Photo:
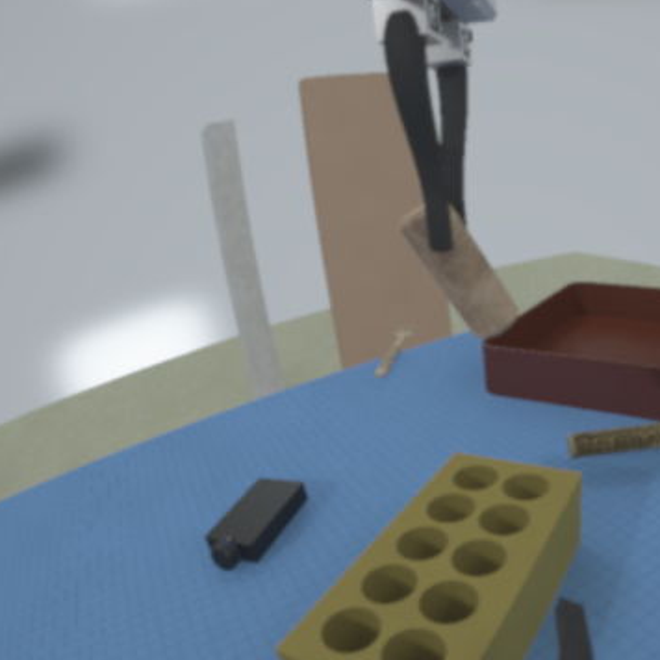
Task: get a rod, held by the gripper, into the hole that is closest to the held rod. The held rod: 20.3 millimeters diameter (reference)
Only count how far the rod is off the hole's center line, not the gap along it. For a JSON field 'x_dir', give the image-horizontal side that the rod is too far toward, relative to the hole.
left
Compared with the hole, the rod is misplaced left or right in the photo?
Left
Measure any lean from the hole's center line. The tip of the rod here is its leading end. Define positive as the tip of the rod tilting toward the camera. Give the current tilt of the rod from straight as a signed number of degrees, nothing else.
-7
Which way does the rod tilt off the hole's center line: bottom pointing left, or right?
right
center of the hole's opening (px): (525, 486)
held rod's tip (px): (498, 325)
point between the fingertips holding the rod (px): (450, 245)
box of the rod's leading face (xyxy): [481, 312, 516, 338]
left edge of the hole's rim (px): (501, 487)
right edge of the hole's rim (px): (549, 485)
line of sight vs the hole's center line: 56 degrees
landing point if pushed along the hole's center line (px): (509, 483)
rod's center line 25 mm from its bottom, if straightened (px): (493, 262)
